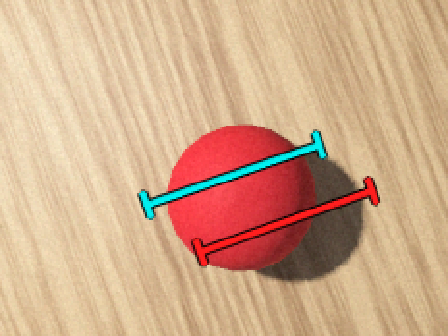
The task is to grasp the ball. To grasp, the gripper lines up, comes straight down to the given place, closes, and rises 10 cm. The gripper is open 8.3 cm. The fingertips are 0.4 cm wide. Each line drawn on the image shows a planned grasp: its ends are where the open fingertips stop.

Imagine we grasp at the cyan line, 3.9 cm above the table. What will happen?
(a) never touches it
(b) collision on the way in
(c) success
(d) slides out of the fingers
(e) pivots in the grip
c
